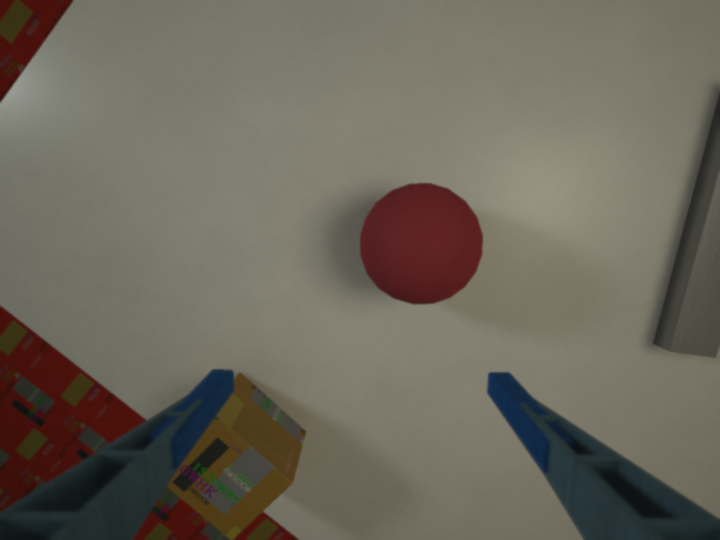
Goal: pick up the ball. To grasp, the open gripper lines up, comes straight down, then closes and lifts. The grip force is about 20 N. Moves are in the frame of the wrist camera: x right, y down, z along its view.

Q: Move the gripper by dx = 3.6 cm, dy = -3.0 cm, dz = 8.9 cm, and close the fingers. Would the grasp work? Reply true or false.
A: false

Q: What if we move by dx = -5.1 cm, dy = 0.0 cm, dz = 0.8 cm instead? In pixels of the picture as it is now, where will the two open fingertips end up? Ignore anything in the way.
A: (77, 373) and (312, 375)

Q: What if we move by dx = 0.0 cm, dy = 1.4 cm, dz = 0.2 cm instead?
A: (235, 427) and (484, 430)
